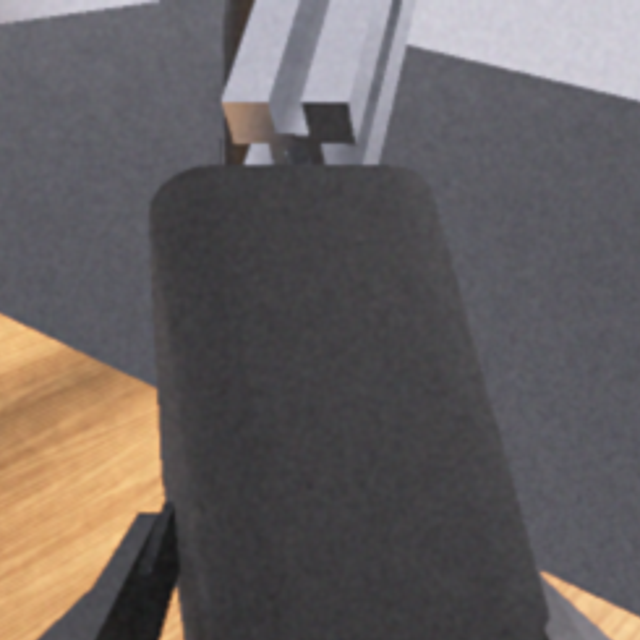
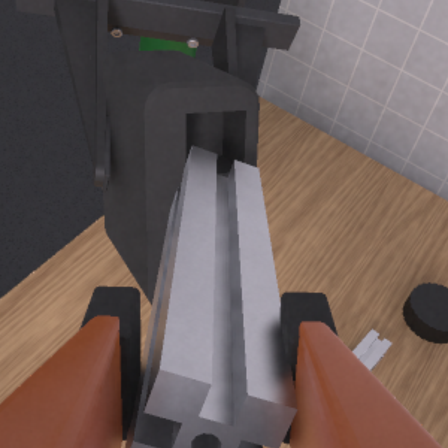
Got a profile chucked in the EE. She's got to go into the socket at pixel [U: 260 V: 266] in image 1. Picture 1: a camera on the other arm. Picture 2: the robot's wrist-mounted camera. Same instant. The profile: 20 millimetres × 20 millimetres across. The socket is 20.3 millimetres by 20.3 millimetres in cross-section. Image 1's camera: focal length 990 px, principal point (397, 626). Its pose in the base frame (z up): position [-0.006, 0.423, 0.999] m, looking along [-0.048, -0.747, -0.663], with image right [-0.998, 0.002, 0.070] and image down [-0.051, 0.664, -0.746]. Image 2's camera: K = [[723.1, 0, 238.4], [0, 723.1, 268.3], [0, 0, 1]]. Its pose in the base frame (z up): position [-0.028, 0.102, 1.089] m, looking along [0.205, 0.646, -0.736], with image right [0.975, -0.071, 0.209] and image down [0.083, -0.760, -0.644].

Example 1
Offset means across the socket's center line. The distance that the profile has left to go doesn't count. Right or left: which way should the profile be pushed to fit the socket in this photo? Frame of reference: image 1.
It should be pushed to the left.

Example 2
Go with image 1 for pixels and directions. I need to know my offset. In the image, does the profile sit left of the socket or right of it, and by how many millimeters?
Right of it, 8.9 mm
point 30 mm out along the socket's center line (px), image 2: (252, 169)

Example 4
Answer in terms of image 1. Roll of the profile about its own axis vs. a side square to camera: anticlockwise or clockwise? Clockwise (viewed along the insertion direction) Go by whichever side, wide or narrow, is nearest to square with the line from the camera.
clockwise

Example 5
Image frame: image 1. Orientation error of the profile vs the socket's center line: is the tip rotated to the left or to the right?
left

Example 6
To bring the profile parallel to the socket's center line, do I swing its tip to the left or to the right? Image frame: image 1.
right
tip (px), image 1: (297, 157)

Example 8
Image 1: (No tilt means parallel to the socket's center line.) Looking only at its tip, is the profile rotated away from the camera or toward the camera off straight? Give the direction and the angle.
Toward the camera, 5°

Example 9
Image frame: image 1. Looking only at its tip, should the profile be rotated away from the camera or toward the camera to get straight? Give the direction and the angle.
Away from the camera, 5°
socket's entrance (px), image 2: (216, 143)
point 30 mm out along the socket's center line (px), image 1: (230, 111)

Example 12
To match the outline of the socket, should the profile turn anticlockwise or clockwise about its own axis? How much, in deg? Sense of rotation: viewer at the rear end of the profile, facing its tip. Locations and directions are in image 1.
18 degrees anticlockwise
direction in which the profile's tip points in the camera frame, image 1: [-0.16, 0.90, -0.41]
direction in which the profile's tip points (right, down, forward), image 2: [-0.02, -0.41, 0.91]
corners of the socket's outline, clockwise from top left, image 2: (186, 113), (246, 110), (244, 171), (185, 176)

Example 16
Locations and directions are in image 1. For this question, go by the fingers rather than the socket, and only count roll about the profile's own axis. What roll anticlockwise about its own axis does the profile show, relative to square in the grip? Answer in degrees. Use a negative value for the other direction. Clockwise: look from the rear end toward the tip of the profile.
-17
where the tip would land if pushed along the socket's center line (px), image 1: (327, 291)
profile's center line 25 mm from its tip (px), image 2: (213, 219)
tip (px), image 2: (214, 188)

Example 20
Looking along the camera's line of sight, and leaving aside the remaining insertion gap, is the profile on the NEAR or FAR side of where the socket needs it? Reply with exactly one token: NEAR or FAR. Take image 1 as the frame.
FAR
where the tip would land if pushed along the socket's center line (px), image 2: (184, 163)
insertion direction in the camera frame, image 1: [0.20, 0.92, -0.34]
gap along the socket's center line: 26.9 mm
